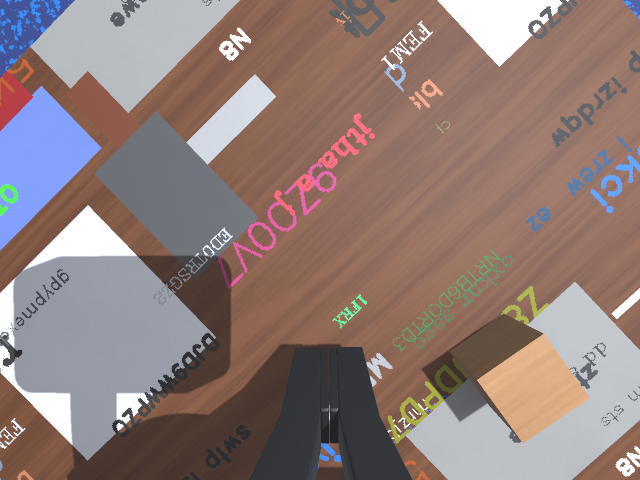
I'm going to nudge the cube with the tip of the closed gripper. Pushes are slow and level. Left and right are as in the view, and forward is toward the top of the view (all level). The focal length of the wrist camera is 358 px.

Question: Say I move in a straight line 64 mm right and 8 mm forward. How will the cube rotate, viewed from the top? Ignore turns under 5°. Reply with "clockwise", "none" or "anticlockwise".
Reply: clockwise
